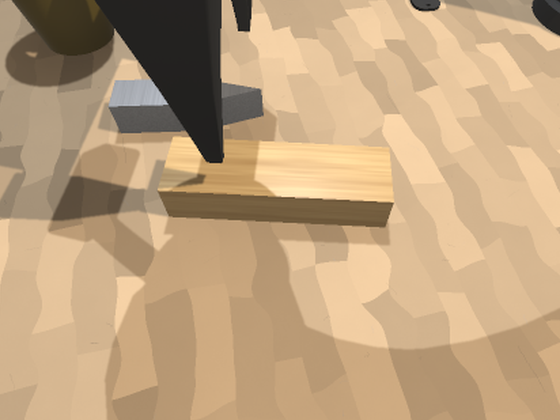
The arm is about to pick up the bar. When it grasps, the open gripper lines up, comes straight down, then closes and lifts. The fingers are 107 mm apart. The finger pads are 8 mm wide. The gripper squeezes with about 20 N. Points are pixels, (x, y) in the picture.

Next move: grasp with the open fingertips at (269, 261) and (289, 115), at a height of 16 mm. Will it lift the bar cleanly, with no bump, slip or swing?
Yes
